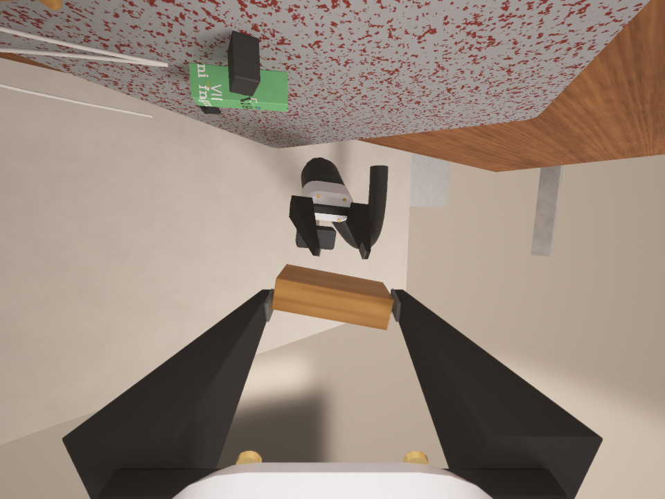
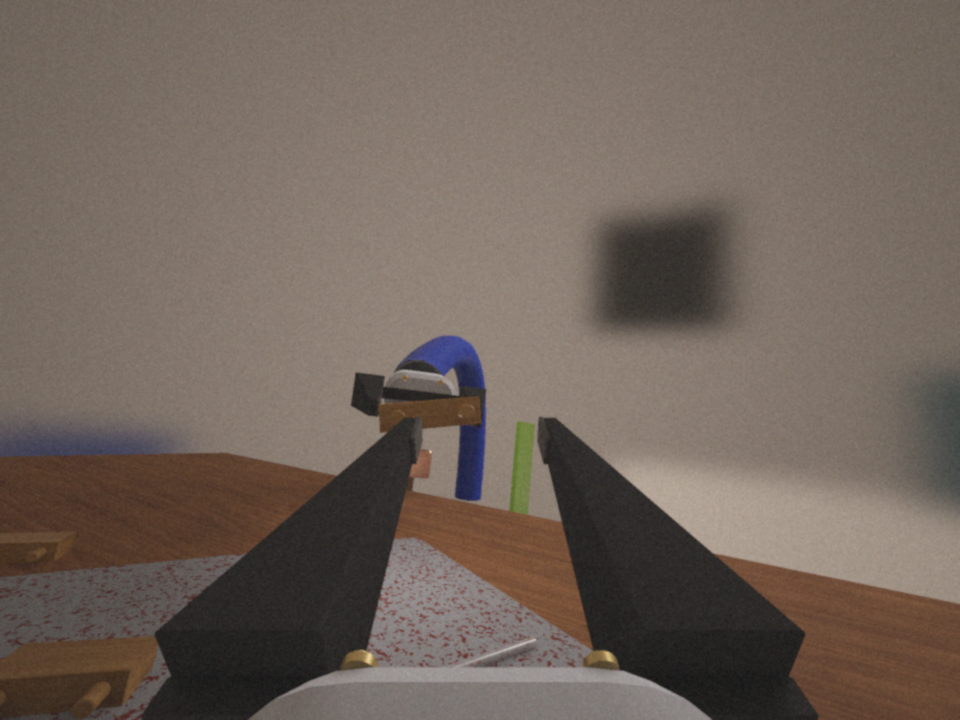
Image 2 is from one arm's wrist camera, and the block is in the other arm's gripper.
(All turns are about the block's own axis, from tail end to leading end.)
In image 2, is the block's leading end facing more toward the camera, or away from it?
toward
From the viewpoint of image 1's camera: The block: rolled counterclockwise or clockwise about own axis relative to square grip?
clockwise
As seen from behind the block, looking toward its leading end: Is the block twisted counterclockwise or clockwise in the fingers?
clockwise
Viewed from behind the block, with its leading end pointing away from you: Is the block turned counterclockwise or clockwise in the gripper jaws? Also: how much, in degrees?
11° clockwise
